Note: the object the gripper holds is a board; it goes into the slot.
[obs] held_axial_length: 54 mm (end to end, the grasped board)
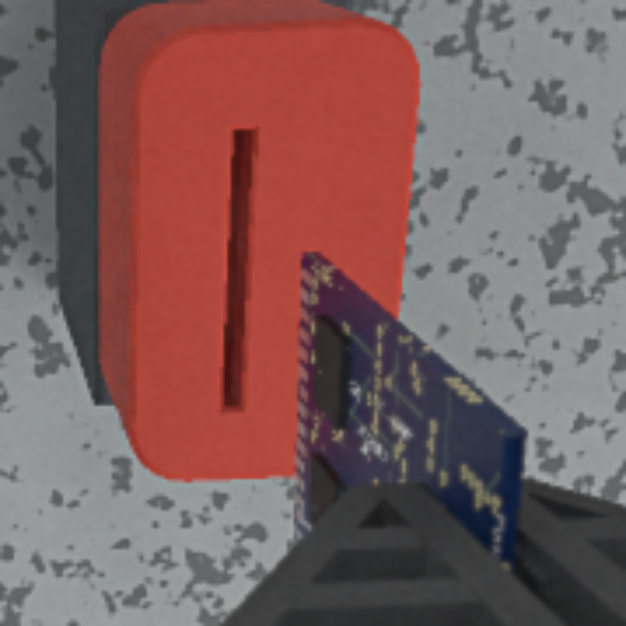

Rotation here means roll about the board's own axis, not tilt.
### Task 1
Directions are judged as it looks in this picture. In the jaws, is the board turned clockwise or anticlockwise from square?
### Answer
anticlockwise
